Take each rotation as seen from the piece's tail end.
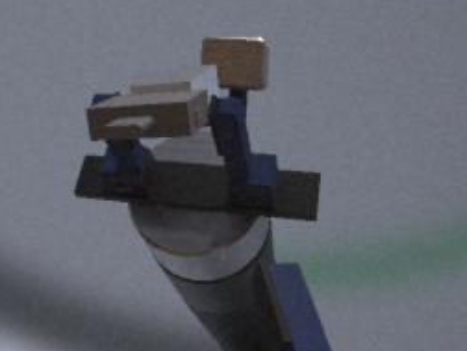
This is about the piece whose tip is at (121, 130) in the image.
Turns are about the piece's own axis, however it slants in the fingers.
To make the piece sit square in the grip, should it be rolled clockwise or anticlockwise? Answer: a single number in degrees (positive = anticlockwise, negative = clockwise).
6
